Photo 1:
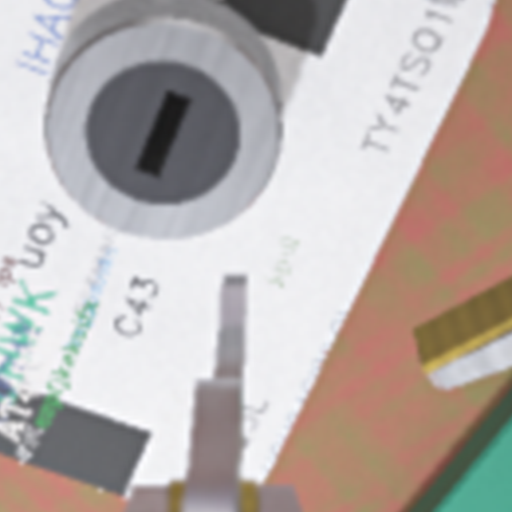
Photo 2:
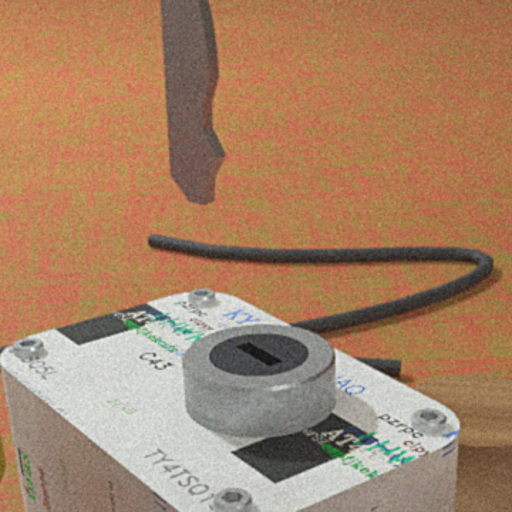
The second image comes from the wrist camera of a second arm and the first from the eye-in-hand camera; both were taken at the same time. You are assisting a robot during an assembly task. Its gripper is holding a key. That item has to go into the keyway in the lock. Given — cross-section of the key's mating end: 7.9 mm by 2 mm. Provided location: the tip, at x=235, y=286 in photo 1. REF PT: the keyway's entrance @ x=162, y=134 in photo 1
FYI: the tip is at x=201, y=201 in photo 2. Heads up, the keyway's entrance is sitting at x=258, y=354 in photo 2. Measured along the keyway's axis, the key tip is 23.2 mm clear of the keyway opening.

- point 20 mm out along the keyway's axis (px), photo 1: x=154, y=233
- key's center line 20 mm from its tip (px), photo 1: x=226, y=410
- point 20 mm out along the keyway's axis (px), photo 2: x=252, y=215
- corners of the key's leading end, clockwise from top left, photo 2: x=189, y=202, x=198, y=198, x=214, y=201, x=204, y=205
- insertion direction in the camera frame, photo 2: [0.01, 0.87, 0.49]
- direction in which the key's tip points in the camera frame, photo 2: [-0.01, 0.88, 0.47]
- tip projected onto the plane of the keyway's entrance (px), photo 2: x=212, y=367
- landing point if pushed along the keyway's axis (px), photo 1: x=237, y=167

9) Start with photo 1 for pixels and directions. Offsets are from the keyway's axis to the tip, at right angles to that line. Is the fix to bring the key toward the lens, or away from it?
Toward the lens, 3 mm.

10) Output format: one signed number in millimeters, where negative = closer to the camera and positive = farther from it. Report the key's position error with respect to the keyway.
3

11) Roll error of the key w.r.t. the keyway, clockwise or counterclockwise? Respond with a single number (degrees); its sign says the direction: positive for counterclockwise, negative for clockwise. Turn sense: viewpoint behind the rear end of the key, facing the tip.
22

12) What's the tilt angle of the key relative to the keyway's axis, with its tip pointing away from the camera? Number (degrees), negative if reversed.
0

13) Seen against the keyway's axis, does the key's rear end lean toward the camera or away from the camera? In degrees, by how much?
0 degrees
